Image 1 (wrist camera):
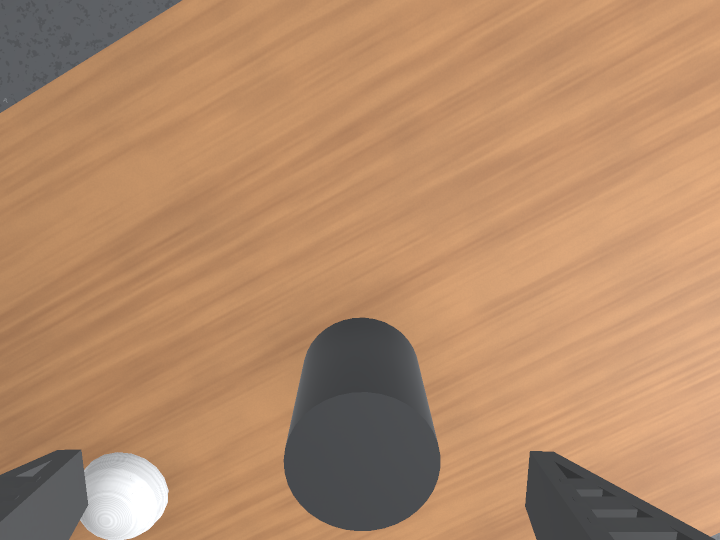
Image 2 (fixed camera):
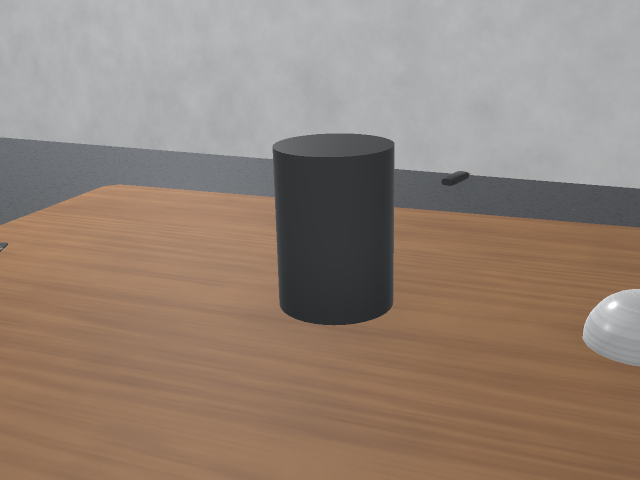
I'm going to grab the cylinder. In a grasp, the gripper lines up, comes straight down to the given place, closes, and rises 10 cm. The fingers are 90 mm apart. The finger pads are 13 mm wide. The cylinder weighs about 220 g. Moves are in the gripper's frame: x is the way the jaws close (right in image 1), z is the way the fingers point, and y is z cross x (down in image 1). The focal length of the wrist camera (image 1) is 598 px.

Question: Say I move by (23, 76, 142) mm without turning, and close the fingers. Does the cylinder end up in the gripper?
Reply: Yes

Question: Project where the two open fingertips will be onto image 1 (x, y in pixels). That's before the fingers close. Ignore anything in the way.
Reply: (287, 441) and (480, 442)

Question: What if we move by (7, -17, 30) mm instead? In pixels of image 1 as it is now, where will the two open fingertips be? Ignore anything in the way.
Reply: (160, 344) and (526, 345)

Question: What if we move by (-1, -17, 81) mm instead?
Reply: (184, 287) and (459, 288)

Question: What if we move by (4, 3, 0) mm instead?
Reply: (108, 490) and (548, 491)

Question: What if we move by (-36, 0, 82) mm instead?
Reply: (86, 333) and (354, 334)
